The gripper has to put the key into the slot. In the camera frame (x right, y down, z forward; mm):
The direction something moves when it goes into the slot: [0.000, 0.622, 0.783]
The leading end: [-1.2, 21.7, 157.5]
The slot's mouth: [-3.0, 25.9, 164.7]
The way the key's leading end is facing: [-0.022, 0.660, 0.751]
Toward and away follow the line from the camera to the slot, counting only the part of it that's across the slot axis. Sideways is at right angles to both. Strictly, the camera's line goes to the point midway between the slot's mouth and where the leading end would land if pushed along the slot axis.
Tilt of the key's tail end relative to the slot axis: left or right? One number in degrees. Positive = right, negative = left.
+1

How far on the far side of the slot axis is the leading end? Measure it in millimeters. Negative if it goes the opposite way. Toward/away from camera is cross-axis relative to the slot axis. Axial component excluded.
-1

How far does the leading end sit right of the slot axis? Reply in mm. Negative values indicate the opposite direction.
+2

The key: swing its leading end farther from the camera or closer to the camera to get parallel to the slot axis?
farther
